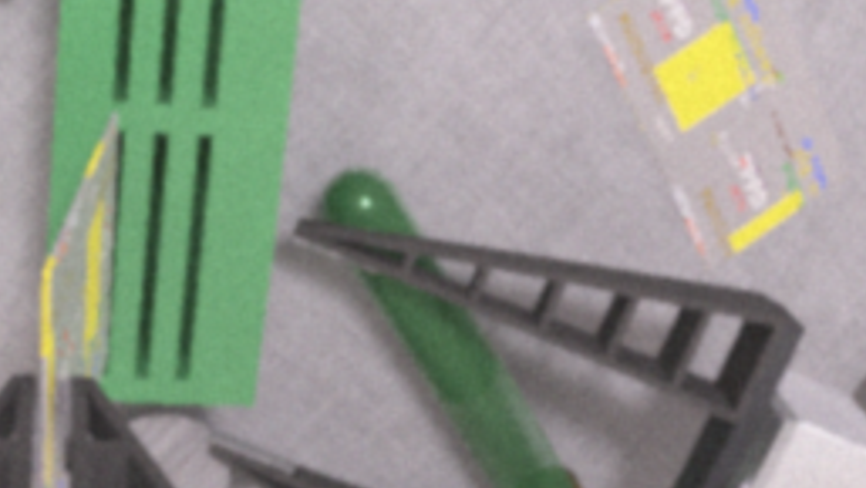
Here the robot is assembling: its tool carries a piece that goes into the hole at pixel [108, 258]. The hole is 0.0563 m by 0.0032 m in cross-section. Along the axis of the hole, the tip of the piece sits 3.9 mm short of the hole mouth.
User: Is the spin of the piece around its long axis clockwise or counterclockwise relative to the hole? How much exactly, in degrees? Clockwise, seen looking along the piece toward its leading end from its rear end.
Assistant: counterclockwise, 1.5°
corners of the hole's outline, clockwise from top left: x=110, y=130, x=125, y=130, x=107, y=377, x=93, y=376
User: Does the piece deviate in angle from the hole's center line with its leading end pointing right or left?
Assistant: right
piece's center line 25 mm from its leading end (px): x=95, y=283
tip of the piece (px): x=110, y=237
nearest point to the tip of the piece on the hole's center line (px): x=109, y=264
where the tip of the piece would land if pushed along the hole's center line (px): x=109, y=230
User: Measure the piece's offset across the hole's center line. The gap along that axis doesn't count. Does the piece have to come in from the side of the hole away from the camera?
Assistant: No
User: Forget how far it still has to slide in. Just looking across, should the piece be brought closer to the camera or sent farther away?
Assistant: farther away
